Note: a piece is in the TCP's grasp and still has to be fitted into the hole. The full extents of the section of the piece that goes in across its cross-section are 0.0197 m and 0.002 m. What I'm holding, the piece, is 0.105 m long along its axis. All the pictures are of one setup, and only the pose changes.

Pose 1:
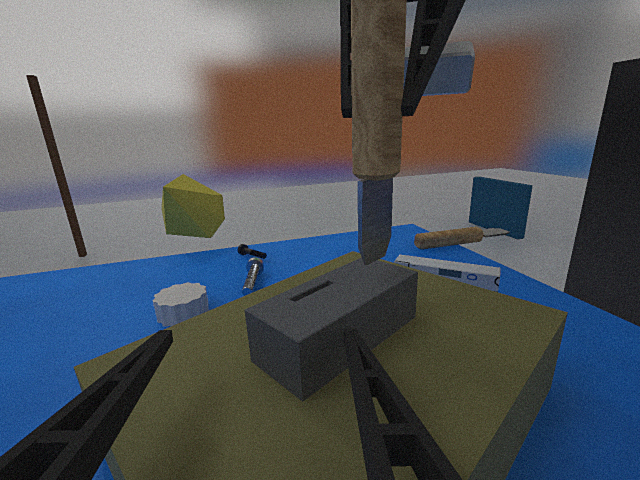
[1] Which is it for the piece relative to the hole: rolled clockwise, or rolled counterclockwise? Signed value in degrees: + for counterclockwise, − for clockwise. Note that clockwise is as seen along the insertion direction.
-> 2
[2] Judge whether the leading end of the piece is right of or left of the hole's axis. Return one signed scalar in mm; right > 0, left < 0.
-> 24
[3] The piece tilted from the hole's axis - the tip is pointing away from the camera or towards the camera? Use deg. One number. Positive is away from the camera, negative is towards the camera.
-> 0
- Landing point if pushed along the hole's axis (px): [374, 277]
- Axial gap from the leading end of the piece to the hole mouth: 7 mm

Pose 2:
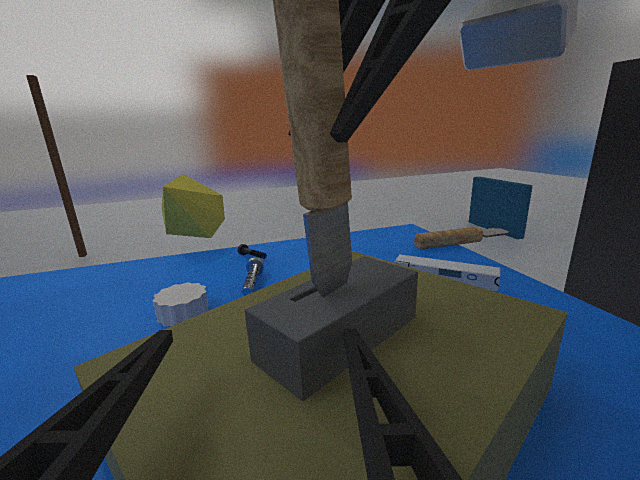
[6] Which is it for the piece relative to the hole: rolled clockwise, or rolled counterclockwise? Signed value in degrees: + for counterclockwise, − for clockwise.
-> 0
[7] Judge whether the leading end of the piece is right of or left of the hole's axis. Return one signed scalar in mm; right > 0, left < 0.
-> 8
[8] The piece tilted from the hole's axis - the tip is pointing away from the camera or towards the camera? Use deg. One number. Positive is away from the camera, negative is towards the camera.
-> 4
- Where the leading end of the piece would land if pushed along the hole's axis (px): [334, 291]
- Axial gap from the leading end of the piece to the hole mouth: 1 mm

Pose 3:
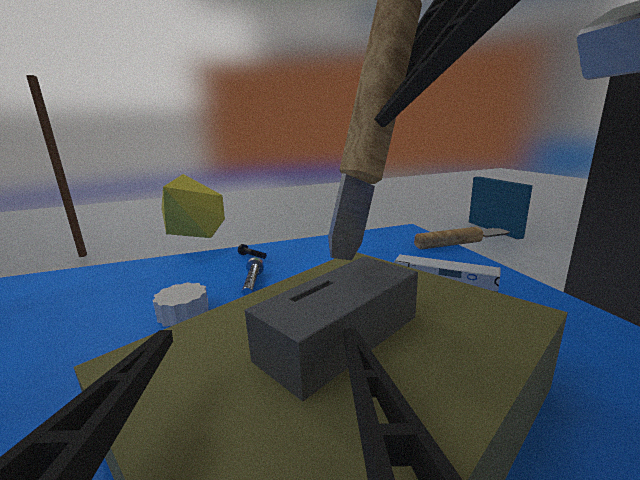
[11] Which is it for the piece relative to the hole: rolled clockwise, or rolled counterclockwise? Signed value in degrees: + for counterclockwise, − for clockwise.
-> 0
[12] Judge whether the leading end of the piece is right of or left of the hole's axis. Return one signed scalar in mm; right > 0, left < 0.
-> 12
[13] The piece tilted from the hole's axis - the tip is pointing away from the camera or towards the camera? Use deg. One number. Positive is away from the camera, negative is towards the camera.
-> -16
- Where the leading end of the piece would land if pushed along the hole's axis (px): [341, 275]
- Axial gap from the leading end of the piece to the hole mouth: 7 mm

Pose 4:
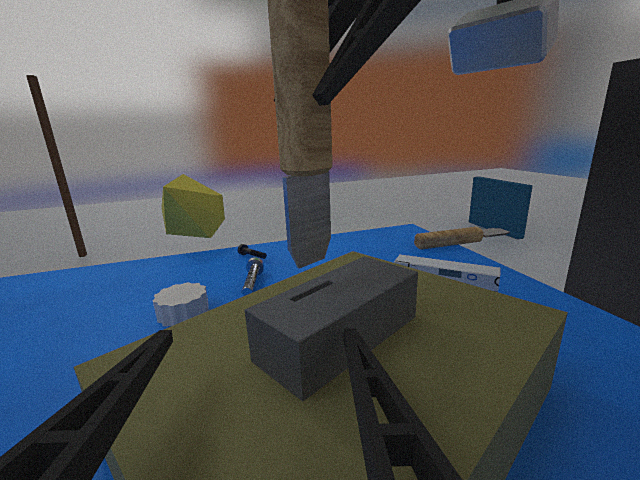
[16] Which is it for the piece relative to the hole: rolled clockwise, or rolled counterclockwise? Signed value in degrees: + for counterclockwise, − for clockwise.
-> 0
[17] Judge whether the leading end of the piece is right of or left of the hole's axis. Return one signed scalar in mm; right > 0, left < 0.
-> 0
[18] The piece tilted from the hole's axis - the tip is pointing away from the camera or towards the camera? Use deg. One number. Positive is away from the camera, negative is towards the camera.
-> 0
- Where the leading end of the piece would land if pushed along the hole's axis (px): [312, 290]
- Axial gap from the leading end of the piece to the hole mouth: 11 mm

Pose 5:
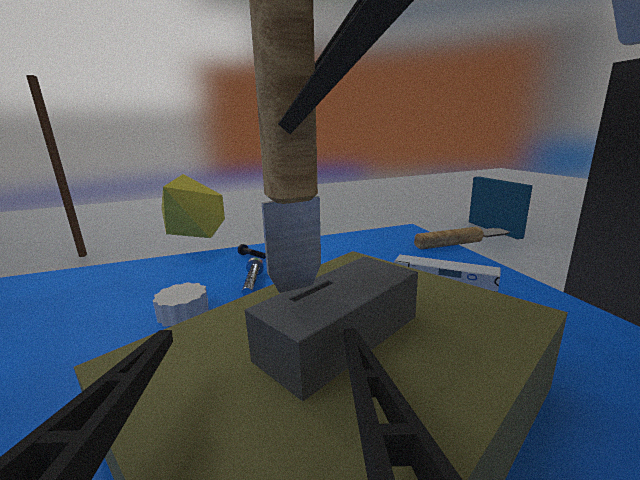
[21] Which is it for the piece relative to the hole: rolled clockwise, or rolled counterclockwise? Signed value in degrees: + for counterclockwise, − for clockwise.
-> -18
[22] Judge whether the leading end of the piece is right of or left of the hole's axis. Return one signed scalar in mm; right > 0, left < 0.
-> -6
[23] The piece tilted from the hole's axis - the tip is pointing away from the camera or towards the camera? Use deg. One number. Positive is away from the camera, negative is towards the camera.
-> 1
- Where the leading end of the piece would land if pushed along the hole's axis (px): [296, 298]
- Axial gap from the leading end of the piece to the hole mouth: 4 mm

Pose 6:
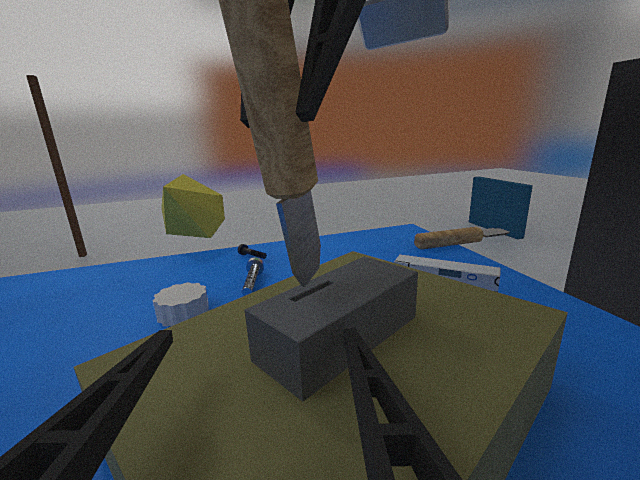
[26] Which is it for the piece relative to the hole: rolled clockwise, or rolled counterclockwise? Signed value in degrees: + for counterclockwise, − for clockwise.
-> 21
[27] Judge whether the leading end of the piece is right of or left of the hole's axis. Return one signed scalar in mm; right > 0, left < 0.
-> 0
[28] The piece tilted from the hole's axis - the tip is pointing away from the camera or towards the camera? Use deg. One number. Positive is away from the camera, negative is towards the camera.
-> 8
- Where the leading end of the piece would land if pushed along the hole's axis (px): [312, 294]
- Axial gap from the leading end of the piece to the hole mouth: 7 mm

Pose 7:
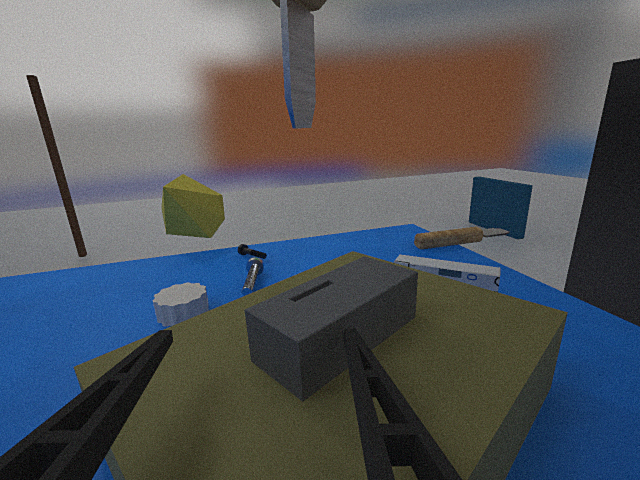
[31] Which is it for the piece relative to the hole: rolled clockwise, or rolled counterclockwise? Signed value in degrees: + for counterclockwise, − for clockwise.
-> 26
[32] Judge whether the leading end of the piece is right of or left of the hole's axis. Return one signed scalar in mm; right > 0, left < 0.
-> -1
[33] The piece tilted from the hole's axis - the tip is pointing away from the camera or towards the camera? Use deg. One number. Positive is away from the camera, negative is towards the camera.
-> 1
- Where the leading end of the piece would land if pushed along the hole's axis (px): [311, 293]
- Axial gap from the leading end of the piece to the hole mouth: 58 mm

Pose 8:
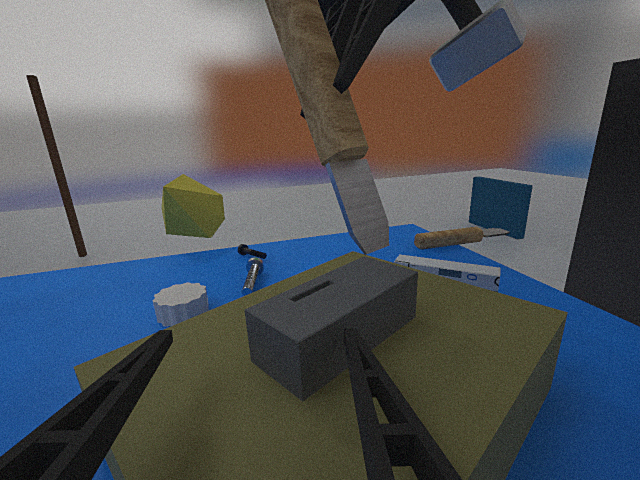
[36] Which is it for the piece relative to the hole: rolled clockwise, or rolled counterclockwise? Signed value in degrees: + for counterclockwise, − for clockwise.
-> 0
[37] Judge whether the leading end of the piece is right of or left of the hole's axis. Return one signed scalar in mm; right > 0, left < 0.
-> 24
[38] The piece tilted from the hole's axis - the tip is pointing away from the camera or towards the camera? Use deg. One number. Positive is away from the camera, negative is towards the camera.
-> -19
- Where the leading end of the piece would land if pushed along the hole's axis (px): [376, 294]
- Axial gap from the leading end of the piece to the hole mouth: 17 mm
